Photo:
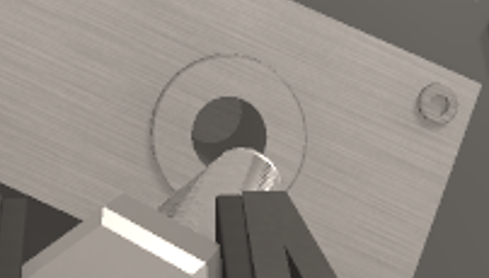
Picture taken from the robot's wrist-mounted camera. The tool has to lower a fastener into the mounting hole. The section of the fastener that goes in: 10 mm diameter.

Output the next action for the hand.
Tilt the fastener's back end 14° to the right, pivoting on its leading end. Shift the fastener 1 mm to the right and 3 mm toward the top of the picture. Then push it straight in.
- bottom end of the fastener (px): (244, 188)
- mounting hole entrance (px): (229, 135)
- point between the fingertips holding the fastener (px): (122, 270)
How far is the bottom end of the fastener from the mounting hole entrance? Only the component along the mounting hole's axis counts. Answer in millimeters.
Can't tell exactly from nearly end-on: roughly 24 to 46 mm. A side view would settle it.
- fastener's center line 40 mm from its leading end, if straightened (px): (285, 252)
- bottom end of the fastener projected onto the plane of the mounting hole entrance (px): (222, 152)
